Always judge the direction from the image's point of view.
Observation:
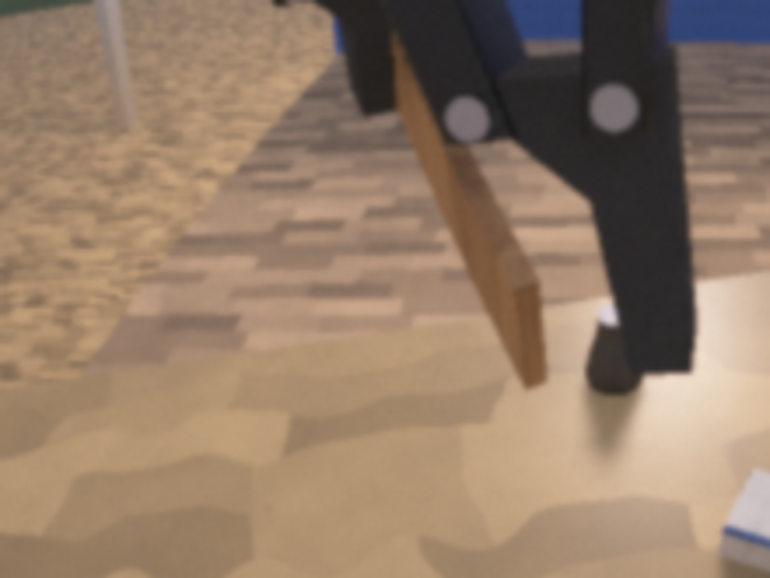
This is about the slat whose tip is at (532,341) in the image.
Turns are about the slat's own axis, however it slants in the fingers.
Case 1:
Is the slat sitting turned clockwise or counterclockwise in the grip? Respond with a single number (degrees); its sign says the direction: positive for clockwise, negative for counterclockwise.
-5
